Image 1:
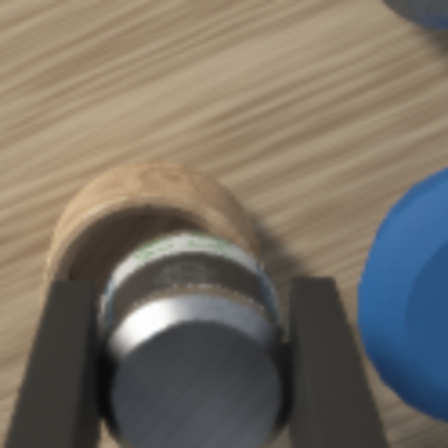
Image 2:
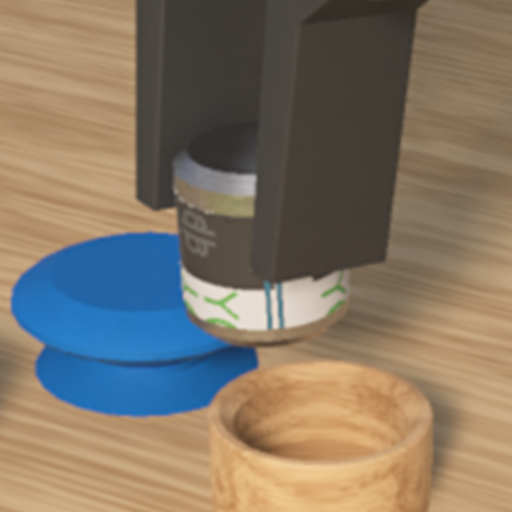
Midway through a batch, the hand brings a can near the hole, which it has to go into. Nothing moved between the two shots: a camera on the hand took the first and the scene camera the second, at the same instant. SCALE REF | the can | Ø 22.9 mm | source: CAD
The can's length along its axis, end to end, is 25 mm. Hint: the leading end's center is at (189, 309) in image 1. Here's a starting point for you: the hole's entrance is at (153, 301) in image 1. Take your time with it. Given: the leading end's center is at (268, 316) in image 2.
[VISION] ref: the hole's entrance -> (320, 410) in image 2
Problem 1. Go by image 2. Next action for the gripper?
Tilt the can's tail end 2° right, pivoting on its leading end. Shift the can 7.2 mm right and 1.2 mm closer to the camera. Then guide it straight in.
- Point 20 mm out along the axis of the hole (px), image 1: (149, 365)
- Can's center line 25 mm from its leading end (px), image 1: (196, 396)
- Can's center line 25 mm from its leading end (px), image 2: (257, 149)
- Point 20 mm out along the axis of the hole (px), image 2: (320, 283)
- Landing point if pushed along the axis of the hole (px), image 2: (270, 406)
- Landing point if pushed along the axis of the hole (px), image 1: (188, 266)
